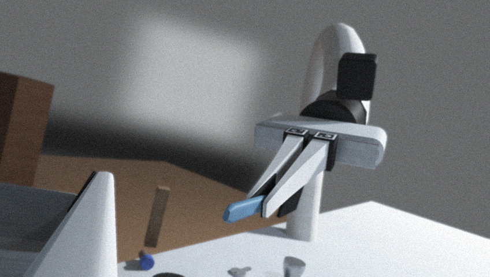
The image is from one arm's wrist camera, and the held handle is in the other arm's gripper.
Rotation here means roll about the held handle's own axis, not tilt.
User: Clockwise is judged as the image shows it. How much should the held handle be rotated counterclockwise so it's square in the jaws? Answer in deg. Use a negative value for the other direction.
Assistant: 9
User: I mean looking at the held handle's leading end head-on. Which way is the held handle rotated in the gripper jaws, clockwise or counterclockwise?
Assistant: Clockwise
